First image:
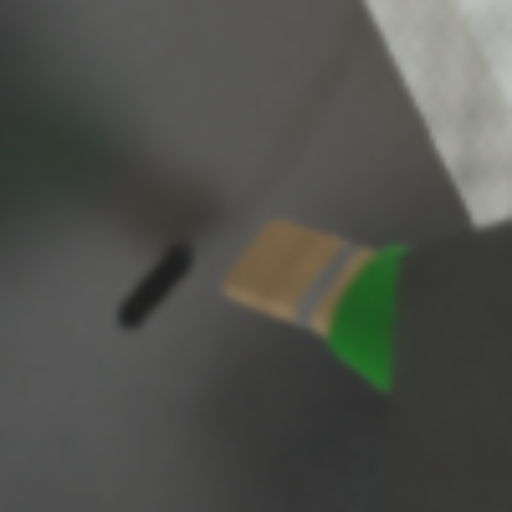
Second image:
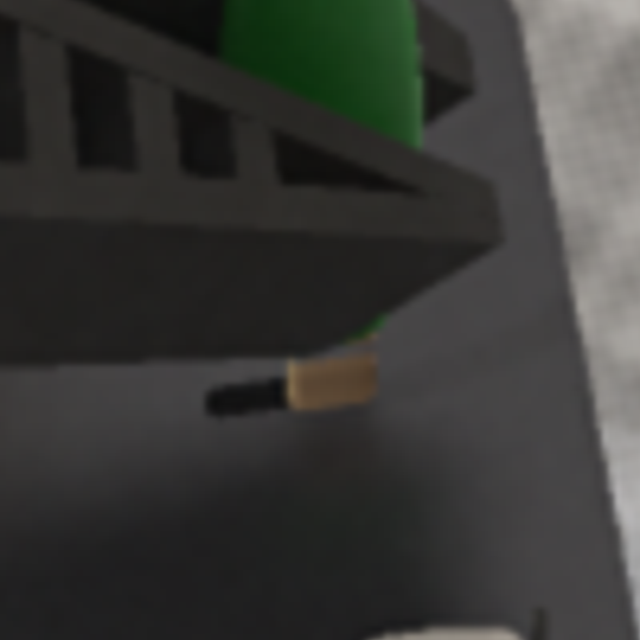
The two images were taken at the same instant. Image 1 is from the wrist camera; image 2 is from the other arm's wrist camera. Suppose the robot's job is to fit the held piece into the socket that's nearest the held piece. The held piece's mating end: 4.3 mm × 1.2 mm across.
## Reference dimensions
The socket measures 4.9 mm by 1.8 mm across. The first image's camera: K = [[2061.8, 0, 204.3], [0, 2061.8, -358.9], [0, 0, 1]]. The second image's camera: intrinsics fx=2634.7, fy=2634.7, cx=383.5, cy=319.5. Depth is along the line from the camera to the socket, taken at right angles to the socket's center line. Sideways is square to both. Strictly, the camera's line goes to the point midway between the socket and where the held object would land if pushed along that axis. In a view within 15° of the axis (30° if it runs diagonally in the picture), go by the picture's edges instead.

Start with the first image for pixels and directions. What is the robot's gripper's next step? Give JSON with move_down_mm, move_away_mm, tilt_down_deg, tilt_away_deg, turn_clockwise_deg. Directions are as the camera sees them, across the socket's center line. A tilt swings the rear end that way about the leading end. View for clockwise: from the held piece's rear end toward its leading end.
{"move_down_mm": 3.0, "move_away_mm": -3.1, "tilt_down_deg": 3, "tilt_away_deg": 2, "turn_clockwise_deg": 2}
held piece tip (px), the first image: (252, 257)
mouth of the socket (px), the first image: (156, 286)
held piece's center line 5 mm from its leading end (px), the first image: (328, 284)
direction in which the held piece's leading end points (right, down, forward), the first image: [-0.65, -0.02, 0.76]
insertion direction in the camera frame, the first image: [-0.65, -0.08, 0.76]
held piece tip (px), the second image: (333, 396)
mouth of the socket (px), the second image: (252, 397)
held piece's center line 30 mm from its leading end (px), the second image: (317, 30)
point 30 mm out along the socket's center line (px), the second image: (192, 72)
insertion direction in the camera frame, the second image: [0.04, 0.46, 0.89]
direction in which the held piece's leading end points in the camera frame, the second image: [0.00, 0.51, 0.86]
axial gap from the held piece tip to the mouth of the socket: 2 mm
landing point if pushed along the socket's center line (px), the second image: (335, 412)
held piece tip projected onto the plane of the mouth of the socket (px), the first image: (226, 245)

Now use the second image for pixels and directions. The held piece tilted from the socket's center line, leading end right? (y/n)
no
